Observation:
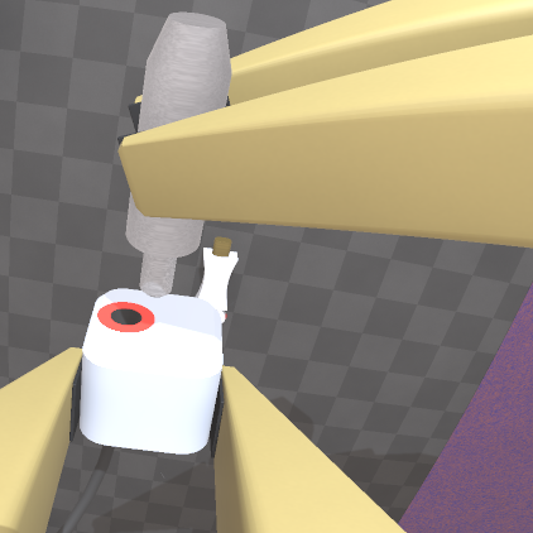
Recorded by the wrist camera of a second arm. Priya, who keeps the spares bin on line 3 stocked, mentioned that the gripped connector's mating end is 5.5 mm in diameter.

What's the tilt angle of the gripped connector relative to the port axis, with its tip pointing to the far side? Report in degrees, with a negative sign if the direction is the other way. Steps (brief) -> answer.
Tip at (155, 290)
30 mm back along its center line: (179, 128)
If it were straight, that would be at (176, 118)
The difference has a component of 7.1 px to the near side
At about 1.66 px/mm, that's 7.1 / 1.66 = 4.3 mm
Its rear end leans asin(4.3 / 30) = 8° that way, so its tip points to the far side
Final answer: 8
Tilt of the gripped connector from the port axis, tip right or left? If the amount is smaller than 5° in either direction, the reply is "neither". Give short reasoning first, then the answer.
Tip at (155, 290)
30 mm back along its center line: (179, 128)
If it were straight, that would be at (176, 118)
The difference has a component of 3.2 px right
At about 6.71 px/mm, that's 3.2 / 6.71 = 0.5 mm
Its rear end leans asin(0.5 / 30) = 1° that way, so its tip points left
Final answer: neither
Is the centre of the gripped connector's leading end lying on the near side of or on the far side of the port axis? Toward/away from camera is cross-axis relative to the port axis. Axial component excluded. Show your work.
Tip at (155, 290), port at (126, 316)
Gap along the axis ≈ 8.8 mm
Pushed straight in, it lands at (150, 333)
Its miss has a component of 14.4 px to the near side
Scale that way ≈ 2.95 px/mm
Offset = 14.4 / 2.95 = 4.9 mm
Final answer: near side
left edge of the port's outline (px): (110, 315)
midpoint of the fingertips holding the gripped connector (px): (133, 154)
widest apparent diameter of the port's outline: 32 px
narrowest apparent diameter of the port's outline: 17 px
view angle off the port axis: 59°
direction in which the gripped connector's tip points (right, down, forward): [-0.16, 0.78, 0.61]
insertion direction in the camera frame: [-0.14, 0.86, 0.49]
